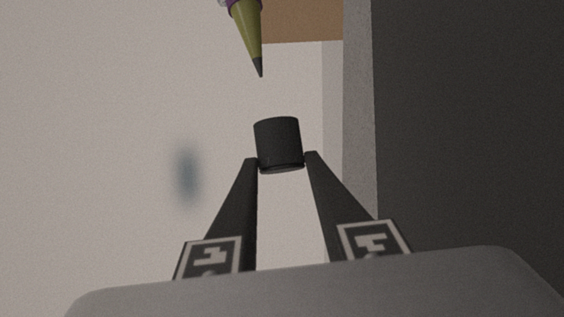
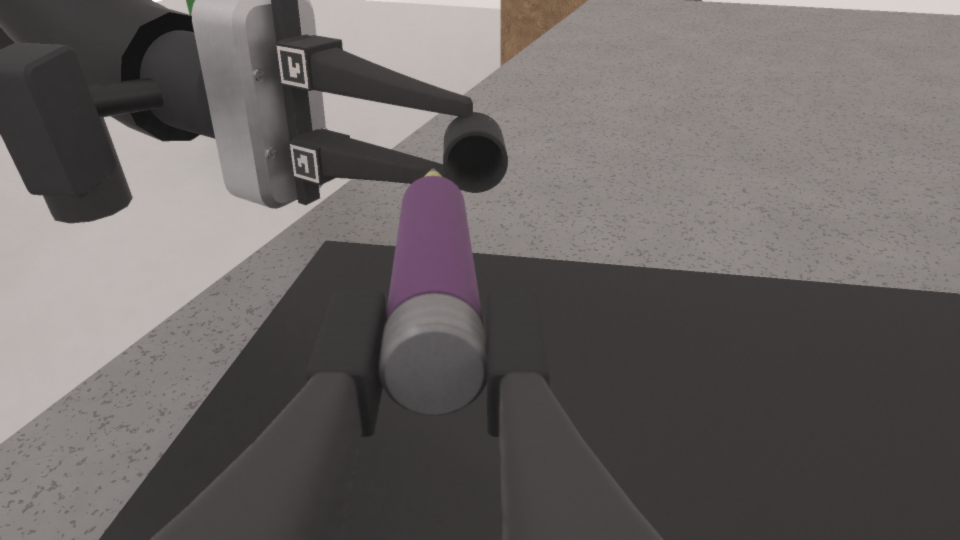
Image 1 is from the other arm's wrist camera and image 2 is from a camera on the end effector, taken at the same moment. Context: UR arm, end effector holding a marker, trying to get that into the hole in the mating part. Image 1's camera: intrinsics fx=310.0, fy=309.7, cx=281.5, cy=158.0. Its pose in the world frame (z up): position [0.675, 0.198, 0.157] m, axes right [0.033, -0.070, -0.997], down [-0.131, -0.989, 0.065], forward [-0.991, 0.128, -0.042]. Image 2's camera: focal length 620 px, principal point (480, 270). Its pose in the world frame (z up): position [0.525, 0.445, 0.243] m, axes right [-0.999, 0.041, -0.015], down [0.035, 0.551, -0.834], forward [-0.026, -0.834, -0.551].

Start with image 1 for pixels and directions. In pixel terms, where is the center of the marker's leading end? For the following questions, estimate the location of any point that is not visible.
(261, 76)

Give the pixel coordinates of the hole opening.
(275, 122)

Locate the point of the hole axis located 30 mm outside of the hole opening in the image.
(267, 67)

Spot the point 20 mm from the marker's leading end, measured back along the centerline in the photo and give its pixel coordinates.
(252, 38)

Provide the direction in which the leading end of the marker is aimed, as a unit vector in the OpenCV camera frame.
[0.22, 0.96, -0.15]

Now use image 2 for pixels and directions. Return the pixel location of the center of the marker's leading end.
(433, 171)

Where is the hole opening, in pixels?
(475, 162)

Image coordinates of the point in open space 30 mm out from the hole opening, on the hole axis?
(478, 194)

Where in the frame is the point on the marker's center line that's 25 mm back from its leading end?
(433, 194)

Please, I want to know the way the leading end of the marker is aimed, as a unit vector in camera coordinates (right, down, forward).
[-0.07, -0.41, 0.91]

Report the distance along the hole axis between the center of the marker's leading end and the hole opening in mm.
19 mm

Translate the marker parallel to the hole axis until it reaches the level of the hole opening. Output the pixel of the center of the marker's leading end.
(434, 152)

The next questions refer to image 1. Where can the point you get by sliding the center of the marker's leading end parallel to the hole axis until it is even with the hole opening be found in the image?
(266, 116)

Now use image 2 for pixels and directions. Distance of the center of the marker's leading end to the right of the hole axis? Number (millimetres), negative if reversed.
-15

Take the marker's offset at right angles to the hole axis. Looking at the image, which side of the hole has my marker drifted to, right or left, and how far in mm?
Left, 15 mm

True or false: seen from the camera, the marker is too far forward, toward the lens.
True

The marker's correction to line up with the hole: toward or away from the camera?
Away

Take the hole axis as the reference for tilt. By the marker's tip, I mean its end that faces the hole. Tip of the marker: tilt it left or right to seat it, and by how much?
Right by 2°

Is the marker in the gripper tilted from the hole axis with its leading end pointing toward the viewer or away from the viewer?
away

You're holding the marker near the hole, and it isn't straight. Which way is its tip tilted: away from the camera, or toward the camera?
away

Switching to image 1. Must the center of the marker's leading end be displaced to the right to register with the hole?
yes

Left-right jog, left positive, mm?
-4 mm

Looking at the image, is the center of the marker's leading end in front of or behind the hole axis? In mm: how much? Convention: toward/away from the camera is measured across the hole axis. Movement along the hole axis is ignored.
15 mm in front

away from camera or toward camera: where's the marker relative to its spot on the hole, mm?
toward camera, 15 mm
